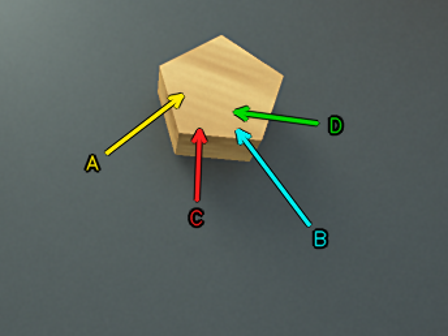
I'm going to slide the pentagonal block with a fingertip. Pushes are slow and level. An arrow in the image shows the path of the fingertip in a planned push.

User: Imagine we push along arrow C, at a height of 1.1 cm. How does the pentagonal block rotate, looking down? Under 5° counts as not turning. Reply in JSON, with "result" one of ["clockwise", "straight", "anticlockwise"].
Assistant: {"result": "clockwise"}
